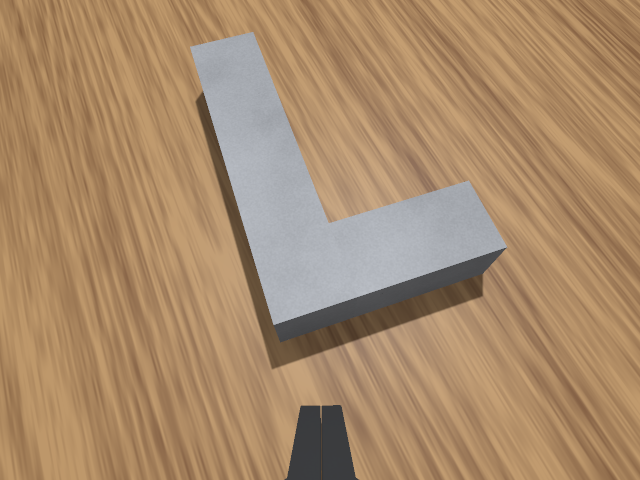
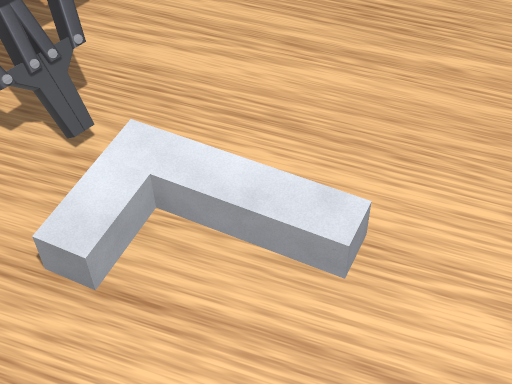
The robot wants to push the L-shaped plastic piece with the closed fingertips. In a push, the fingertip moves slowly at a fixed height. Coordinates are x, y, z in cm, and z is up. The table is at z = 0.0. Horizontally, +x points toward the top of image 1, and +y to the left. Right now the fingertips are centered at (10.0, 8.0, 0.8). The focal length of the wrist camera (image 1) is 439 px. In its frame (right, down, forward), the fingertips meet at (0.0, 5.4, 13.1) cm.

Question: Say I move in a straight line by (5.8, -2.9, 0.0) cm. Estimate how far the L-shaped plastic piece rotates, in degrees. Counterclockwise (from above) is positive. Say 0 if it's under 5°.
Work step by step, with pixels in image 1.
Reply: The push goes from (321, 422) to (401, 244).
In image 1, it goes mostly up.
The center of mass is at (305, 193). Projected to the push's height, it's at (306, 199).
The push's line passes right of the center of mass.
Pushing up, right of the center of mass, turns it counterclockwise.
Answer: 19
